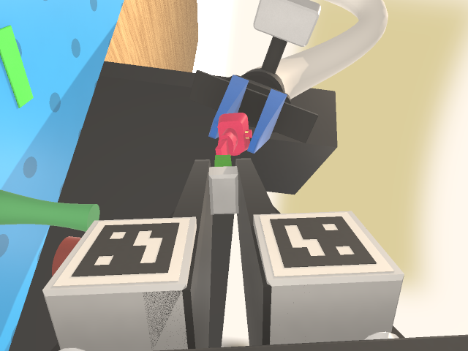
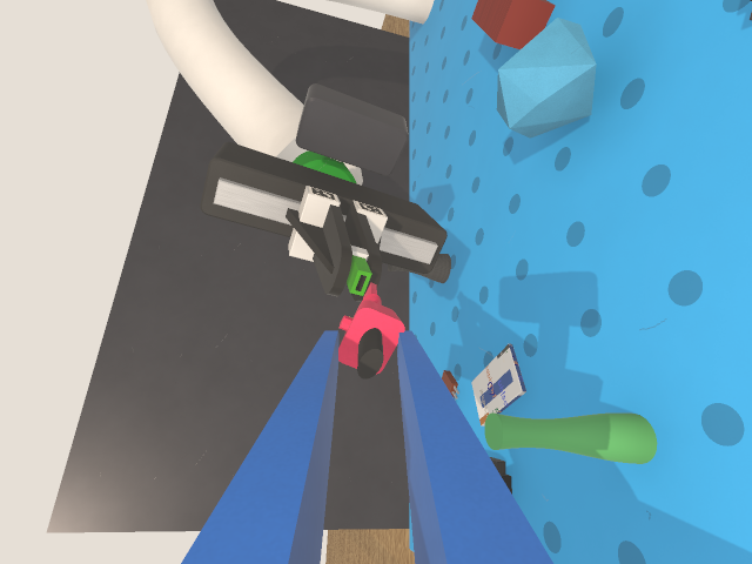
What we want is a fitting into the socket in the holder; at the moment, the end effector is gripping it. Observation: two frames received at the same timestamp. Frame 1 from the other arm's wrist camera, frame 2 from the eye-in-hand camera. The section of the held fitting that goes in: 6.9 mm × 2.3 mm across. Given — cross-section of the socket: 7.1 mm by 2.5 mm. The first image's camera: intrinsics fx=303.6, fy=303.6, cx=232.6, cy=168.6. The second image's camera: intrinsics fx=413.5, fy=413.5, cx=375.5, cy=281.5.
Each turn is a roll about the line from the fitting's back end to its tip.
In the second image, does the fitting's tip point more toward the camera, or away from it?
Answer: Away

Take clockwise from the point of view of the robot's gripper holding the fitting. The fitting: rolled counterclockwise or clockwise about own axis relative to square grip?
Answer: Clockwise

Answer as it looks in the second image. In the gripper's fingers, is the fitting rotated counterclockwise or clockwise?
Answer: Clockwise
